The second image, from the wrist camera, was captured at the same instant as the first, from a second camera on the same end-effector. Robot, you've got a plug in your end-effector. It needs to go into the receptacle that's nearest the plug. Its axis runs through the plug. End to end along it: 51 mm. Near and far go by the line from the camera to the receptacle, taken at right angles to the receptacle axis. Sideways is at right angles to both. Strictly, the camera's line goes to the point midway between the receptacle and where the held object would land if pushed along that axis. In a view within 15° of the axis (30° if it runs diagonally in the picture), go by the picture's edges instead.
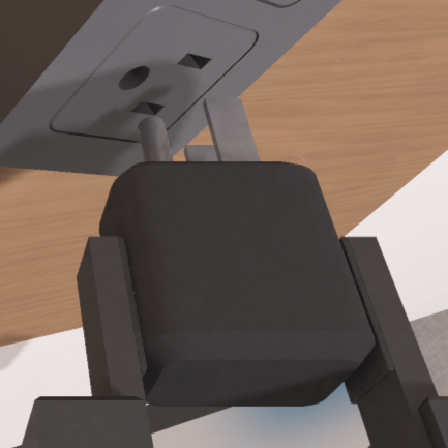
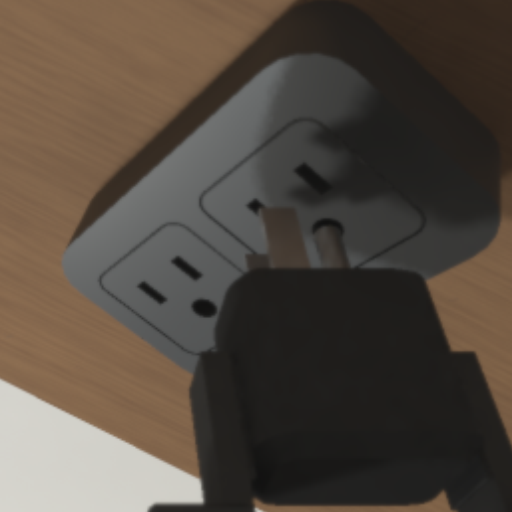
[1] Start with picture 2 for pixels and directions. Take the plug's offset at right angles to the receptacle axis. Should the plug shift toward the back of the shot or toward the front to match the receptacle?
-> Toward the back
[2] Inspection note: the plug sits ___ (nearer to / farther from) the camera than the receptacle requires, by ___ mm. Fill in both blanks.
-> Nearer to, 2.2 mm
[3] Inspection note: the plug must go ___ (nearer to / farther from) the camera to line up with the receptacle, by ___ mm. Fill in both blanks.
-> Farther from, 2.2 mm
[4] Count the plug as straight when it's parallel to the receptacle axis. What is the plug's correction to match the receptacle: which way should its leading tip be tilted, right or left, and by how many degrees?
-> Right, 20 degrees
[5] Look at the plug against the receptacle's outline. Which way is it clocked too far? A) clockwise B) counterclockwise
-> B
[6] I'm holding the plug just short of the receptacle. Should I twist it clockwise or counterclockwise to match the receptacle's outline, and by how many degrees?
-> Clockwise, 31 degrees.
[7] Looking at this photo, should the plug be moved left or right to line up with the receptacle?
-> It should be moved right.
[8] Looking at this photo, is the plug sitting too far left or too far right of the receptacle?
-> It's sitting too far left.
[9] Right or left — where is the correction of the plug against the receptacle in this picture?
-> Right
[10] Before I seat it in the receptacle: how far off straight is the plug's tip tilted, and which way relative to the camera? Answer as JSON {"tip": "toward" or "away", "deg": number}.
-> {"tip": "toward", "deg": 6}
